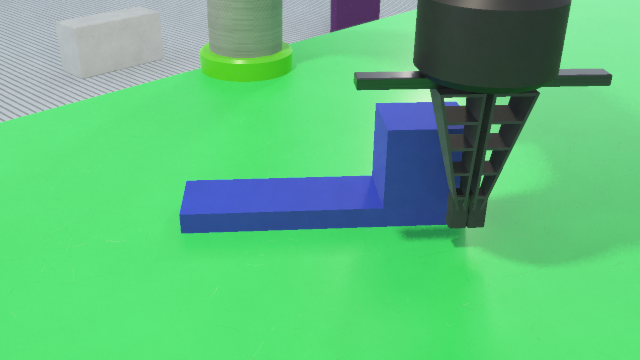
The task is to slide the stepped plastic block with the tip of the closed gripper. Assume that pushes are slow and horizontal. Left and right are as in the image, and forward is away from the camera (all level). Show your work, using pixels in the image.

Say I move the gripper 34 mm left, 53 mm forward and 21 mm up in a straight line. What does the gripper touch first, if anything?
Path of the gripper's tip: (464, 224) to (394, 148)
Height above the table: 13 mm to 34 mm
After 18 mm, a finger hits the stepped plastic block at (451, 128).
Answer: The stepped plastic block
